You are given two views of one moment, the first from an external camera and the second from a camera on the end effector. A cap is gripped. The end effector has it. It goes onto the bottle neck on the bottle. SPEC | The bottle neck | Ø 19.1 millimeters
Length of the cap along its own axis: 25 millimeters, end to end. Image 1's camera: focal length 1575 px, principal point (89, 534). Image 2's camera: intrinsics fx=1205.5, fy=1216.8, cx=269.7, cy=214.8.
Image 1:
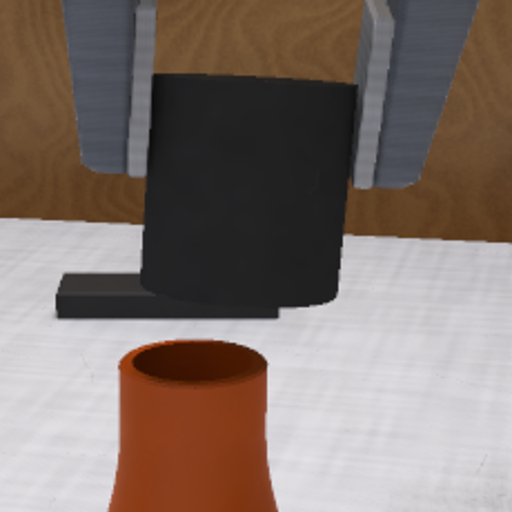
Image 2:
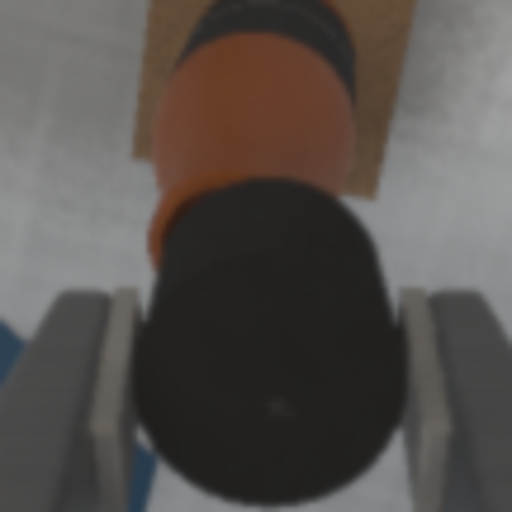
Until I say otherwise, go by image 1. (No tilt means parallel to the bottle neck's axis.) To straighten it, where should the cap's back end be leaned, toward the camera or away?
It should be leaned toward the camera.

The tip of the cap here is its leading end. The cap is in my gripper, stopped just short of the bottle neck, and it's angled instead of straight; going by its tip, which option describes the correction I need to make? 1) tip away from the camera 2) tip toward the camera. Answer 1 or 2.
1
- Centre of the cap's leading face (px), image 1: (238, 290)
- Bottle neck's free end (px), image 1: (193, 361)
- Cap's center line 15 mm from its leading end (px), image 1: (247, 168)
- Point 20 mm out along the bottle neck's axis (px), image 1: (193, 205)
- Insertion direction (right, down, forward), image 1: [0.02, 0.91, 0.42]
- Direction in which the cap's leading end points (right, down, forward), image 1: [-0.05, 0.95, 0.31]
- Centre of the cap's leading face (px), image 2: (270, 285)
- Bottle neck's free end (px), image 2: (227, 249)
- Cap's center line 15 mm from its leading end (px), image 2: (270, 338)
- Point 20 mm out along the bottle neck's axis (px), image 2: (207, 333)
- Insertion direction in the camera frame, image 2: [0.07, -0.40, 0.92]
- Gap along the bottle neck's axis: 9.1 mm
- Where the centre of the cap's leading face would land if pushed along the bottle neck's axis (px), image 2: (275, 249)
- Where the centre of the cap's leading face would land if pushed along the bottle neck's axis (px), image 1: (237, 360)

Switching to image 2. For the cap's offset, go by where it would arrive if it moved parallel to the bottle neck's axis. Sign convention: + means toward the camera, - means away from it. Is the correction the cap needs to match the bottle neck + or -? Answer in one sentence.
The correction is -.

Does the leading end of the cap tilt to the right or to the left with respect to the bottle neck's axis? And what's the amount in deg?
3° left

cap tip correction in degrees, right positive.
3
